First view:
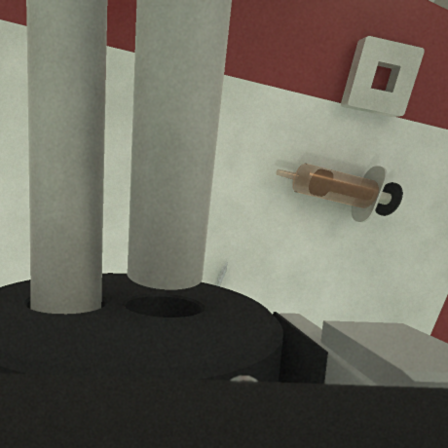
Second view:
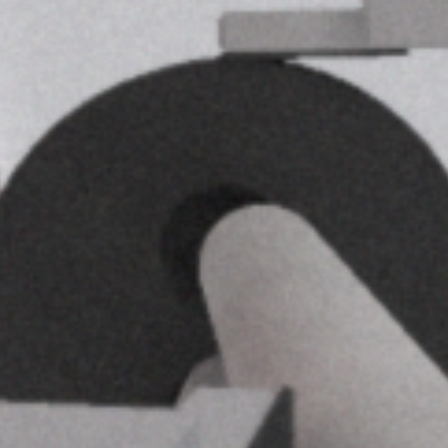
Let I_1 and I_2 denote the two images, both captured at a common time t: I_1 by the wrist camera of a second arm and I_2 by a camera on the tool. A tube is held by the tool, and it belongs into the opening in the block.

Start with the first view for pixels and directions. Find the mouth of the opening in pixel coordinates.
(163, 304)
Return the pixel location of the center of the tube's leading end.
(164, 274)
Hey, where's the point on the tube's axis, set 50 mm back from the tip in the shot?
(181, 35)
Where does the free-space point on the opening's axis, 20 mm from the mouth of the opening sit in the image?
(167, 226)
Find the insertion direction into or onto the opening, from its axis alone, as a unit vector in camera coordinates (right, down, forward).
[-0.04, 0.98, 0.18]
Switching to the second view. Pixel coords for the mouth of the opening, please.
(226, 254)
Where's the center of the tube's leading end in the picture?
(263, 267)
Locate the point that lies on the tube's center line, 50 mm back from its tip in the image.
(303, 340)
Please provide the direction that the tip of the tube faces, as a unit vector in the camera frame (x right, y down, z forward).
[-0.23, -0.17, 0.96]
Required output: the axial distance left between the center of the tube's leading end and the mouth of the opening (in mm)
9.1 mm
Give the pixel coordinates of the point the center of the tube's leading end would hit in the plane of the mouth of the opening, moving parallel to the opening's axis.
(267, 257)
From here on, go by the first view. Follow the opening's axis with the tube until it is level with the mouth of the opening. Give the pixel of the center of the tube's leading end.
(162, 311)
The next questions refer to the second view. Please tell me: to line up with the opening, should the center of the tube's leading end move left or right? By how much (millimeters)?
left, 6.0 mm
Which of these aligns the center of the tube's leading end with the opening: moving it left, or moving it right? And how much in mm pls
left, 6.0 mm
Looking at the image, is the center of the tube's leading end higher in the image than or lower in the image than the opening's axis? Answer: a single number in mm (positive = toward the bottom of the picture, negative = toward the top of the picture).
0.5
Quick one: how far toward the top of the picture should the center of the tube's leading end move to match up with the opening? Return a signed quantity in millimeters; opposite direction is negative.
0.5
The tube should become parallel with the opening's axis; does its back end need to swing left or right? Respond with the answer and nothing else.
left
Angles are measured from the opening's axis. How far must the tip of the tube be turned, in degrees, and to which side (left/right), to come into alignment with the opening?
9 degrees, right
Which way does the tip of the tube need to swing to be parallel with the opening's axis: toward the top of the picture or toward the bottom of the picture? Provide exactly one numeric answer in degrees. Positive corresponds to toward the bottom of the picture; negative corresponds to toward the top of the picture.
-1
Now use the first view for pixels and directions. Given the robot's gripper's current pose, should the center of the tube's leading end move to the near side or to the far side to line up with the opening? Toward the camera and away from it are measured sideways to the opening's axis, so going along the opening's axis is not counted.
far side
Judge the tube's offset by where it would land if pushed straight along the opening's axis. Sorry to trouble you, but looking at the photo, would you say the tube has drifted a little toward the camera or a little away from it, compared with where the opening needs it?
toward
